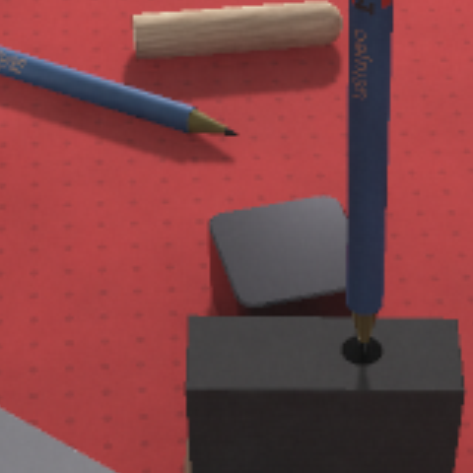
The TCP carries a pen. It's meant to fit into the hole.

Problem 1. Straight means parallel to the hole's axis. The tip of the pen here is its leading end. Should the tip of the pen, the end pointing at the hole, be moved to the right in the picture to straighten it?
No
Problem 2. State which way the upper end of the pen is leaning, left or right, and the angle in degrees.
Left, 1.7 degrees
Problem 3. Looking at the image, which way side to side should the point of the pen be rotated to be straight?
Left
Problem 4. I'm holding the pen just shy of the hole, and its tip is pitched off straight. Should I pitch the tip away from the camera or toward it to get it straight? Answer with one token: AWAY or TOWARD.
AWAY
